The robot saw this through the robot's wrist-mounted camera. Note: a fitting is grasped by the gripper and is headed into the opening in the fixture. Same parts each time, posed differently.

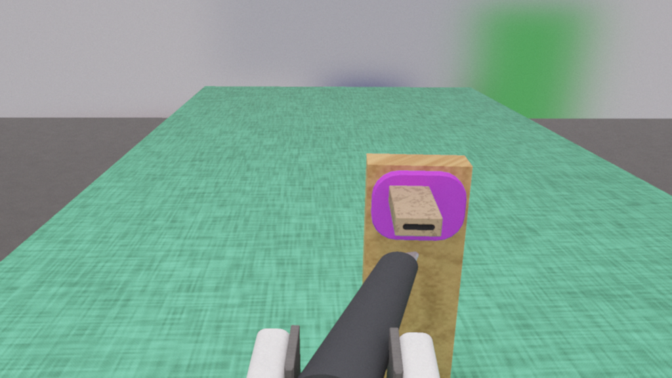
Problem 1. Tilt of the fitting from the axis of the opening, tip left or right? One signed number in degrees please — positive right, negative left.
17
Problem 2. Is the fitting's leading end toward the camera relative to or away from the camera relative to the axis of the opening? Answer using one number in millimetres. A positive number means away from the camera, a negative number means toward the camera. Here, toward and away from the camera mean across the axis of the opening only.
4.7
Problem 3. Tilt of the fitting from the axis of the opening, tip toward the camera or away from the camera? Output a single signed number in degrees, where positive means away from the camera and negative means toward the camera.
5
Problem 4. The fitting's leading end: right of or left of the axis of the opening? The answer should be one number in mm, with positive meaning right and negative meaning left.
-7.5
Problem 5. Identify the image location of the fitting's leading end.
[403, 255]

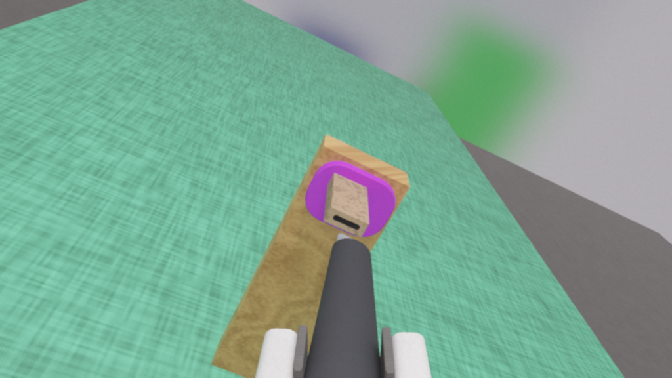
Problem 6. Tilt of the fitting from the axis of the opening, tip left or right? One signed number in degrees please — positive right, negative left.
2
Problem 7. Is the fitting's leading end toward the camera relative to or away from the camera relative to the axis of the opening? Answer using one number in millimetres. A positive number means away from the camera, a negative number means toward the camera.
-4.5
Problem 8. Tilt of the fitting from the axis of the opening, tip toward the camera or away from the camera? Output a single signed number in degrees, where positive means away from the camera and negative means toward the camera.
1
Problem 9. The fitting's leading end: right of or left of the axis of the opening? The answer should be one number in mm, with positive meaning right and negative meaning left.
2.1
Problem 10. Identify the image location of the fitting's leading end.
[352, 241]

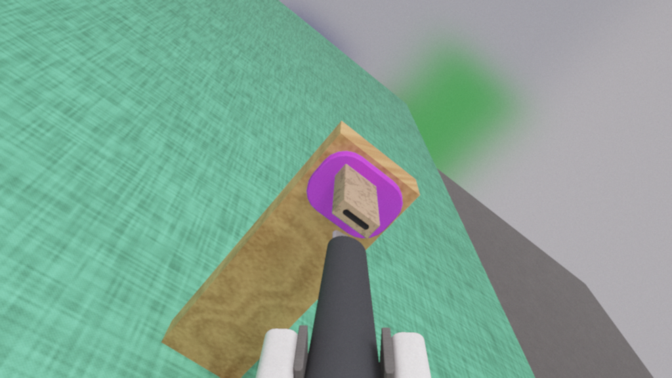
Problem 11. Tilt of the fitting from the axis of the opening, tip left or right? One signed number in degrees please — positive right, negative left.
0
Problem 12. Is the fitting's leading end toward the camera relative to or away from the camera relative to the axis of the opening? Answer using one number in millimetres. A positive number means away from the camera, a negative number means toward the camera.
3.5
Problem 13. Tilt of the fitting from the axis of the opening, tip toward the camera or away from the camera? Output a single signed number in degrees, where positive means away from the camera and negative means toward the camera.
0
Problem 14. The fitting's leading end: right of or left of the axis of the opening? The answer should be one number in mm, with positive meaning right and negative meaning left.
-3.0
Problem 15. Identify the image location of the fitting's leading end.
[347, 238]

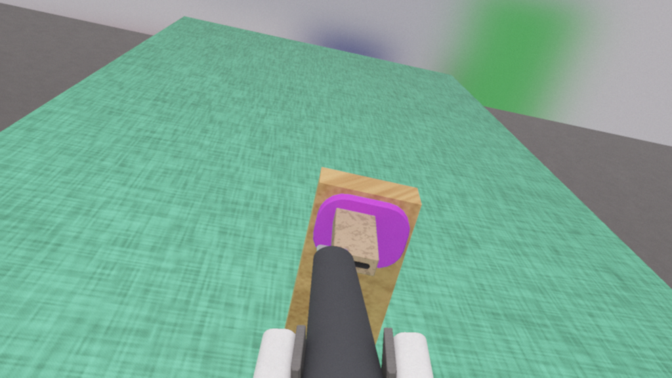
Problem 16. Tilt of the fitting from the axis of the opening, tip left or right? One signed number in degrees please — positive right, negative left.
-4
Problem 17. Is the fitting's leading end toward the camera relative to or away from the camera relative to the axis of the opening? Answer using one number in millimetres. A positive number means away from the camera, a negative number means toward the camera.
-6.3
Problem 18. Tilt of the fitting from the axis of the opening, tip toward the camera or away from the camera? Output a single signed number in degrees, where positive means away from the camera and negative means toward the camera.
4
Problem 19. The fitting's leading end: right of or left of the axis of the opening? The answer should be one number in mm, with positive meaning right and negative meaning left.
-7.5
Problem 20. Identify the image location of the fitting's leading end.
[332, 249]

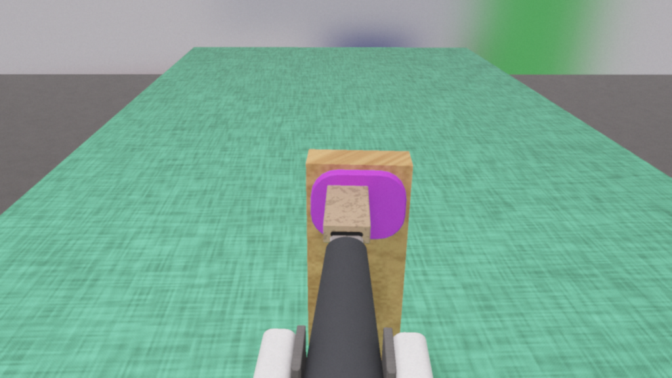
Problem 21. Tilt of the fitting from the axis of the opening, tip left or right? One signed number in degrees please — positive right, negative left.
0
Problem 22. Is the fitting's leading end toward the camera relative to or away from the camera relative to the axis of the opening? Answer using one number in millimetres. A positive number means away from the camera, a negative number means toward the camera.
0.0
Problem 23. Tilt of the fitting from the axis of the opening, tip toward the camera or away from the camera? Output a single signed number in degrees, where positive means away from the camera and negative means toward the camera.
0
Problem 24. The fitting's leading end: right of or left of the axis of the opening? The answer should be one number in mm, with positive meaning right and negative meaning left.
0.0
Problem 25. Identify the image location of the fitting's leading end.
[346, 238]
